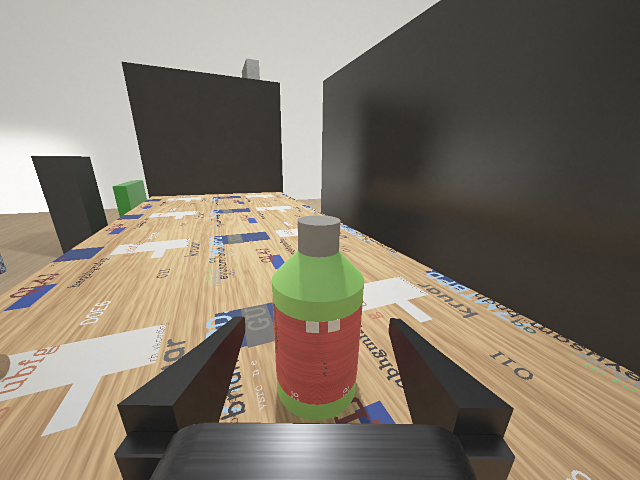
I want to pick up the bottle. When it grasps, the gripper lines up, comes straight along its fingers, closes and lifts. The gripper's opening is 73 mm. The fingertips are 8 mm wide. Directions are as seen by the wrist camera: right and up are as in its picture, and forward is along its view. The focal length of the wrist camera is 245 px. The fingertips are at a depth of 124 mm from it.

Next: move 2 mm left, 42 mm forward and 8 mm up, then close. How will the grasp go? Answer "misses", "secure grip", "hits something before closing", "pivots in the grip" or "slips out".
secure grip

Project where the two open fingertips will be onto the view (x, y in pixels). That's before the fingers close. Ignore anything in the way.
(261, 290) and (368, 292)

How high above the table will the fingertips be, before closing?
90 mm
